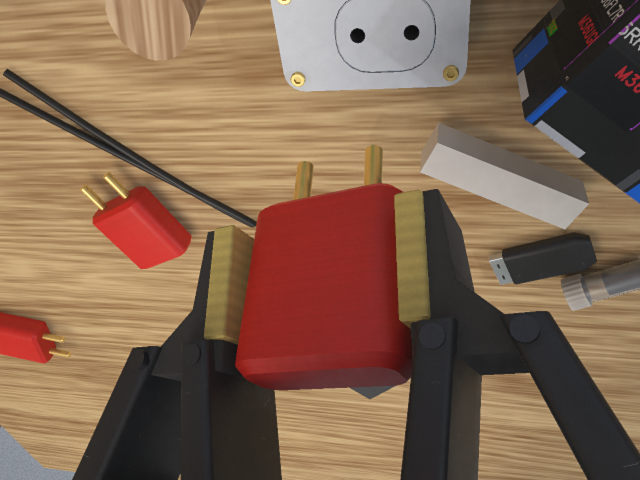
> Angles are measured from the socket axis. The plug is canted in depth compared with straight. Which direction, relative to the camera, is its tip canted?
Toward the camera
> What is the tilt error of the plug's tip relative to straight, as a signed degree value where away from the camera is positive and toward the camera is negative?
-16.4°
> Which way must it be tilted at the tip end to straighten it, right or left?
right
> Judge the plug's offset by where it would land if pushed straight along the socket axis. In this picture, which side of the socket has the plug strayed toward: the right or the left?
It has strayed toward the left.
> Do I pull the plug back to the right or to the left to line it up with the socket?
right
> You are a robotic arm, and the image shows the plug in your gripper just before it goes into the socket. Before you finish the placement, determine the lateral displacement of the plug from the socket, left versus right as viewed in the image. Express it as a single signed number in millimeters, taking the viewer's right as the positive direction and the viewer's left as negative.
-3.8 mm
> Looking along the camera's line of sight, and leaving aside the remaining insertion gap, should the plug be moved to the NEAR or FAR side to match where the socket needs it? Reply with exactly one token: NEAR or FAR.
NEAR
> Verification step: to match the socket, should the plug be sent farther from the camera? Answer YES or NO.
NO
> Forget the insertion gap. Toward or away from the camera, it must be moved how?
Toward the camera
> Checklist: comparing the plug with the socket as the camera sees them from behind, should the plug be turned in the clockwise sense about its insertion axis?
Yes
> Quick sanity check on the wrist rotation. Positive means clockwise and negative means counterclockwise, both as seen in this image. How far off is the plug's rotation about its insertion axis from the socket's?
-15.2°
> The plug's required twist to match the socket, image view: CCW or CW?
CW
